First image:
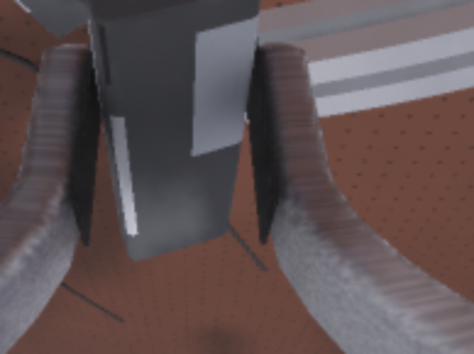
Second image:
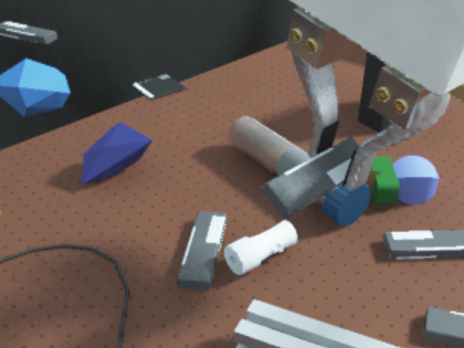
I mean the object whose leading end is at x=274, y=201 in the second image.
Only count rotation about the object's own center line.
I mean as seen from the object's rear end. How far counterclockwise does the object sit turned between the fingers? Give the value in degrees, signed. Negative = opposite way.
18
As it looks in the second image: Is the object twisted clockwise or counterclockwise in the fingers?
Clockwise
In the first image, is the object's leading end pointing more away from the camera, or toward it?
Away
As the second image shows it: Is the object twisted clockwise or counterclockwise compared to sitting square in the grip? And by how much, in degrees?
18° clockwise
